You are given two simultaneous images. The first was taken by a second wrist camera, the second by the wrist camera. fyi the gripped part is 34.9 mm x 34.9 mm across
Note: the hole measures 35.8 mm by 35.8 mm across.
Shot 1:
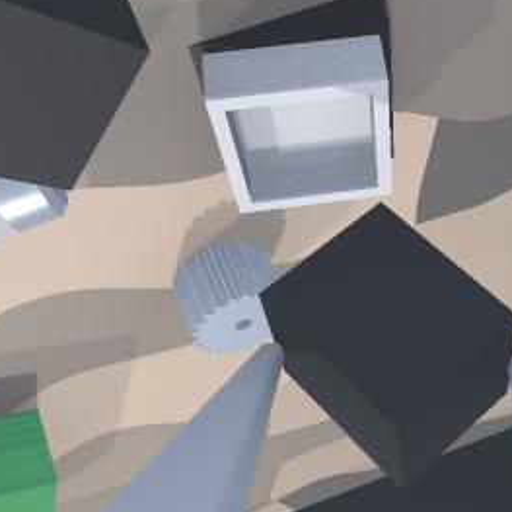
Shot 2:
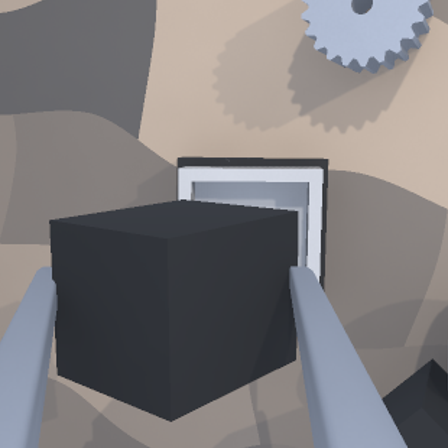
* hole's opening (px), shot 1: (307, 152)
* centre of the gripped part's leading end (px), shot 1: (330, 290)
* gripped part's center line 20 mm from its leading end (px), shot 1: (388, 344)
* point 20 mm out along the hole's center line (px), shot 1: (315, 214)
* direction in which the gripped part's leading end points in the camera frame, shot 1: [-0.69, -0.63, 0.35]
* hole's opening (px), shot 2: (248, 239)
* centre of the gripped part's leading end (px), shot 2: (236, 275)
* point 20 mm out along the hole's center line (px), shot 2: (246, 250)
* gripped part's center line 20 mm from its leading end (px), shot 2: (181, 291)
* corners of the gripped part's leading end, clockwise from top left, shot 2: (183, 199), (298, 211), (296, 360), (185, 329)
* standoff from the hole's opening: 44.0 mm
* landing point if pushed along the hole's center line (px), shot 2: (244, 246)
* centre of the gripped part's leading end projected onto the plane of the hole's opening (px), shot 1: (311, 145)
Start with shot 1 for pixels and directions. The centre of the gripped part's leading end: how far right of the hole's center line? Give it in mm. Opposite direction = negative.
+1.2
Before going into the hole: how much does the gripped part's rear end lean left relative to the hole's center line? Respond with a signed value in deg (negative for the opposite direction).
-35
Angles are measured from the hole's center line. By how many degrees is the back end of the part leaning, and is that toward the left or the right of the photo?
35°, toward the right.
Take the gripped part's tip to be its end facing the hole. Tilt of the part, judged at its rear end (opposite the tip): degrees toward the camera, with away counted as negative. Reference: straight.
4°
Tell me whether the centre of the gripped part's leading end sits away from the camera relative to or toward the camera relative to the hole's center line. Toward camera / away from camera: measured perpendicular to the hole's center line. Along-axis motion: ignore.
toward
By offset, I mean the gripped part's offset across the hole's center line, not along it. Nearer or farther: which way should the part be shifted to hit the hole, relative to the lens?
Farther
